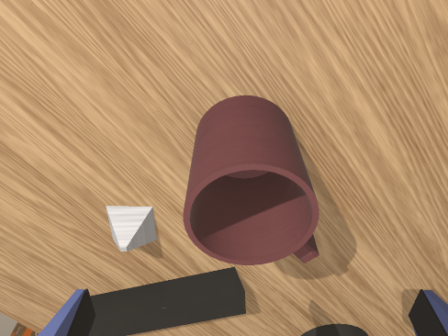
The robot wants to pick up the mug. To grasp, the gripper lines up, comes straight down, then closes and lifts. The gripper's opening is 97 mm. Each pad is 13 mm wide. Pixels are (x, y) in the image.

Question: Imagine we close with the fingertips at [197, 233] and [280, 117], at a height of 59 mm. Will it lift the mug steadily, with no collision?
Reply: Yes.
